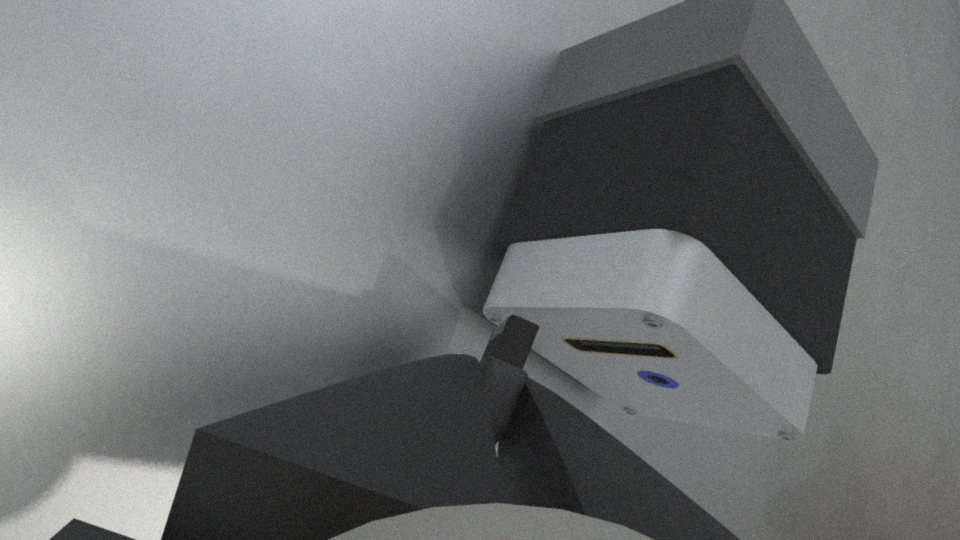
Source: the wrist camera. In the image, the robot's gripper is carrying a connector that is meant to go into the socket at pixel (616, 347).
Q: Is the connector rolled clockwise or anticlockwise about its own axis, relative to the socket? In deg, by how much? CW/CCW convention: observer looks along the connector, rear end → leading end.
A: anticlockwise, 33 degrees
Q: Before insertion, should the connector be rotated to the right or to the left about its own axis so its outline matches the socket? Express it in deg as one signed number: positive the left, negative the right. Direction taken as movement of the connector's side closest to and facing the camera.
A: -33
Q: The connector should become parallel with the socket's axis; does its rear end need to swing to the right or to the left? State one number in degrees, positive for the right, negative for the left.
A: +2
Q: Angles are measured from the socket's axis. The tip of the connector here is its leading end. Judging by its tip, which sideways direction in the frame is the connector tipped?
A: Right
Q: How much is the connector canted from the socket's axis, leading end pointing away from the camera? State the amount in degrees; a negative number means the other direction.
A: -6
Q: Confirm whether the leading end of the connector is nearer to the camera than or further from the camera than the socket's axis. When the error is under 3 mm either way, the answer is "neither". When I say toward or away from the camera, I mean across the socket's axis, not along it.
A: nearer
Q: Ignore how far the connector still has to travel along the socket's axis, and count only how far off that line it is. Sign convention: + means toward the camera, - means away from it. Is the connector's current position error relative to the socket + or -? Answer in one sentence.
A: The error is +.
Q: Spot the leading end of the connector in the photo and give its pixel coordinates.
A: [514, 328]
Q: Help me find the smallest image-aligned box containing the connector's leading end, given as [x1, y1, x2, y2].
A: [492, 313, 541, 340]
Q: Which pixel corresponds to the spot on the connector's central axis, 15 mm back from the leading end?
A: [492, 383]
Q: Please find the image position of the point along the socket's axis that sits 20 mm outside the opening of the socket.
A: [593, 418]
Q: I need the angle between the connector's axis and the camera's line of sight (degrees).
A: 80 degrees
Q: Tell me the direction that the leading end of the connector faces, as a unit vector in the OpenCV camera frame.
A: [0.39, -0.89, 0.24]
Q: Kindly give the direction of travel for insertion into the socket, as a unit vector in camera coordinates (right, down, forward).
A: [0.36, -0.87, 0.34]
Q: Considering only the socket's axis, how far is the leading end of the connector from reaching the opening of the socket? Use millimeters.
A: 7.9 mm
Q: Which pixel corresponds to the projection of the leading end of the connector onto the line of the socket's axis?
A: [607, 374]
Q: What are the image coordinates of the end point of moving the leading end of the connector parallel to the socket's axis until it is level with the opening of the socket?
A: [525, 300]
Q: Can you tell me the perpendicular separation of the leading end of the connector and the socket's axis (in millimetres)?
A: 28.6 mm
